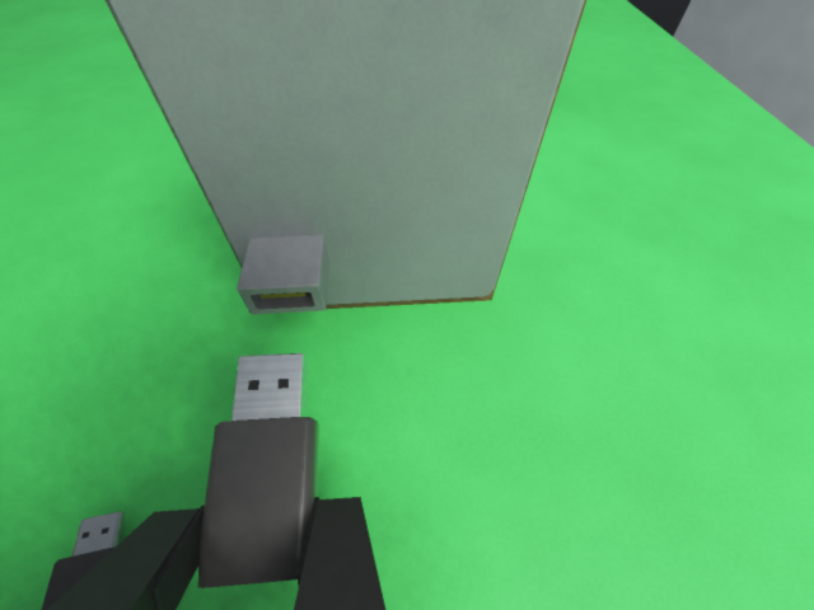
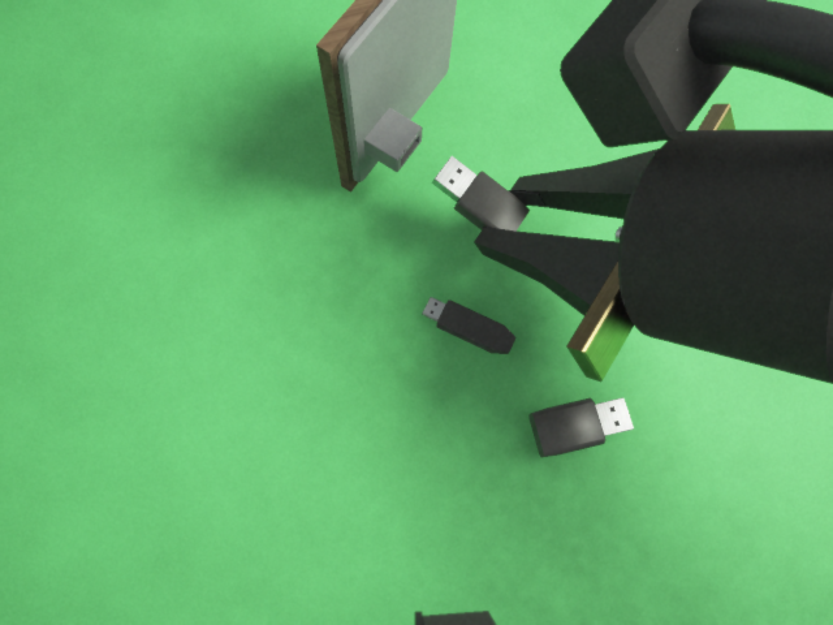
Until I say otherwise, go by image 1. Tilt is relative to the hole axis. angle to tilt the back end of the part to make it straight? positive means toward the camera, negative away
+13°

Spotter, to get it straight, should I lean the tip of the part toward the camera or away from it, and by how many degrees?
Away from the camera, 13°

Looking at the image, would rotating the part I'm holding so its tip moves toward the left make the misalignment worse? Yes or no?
Yes
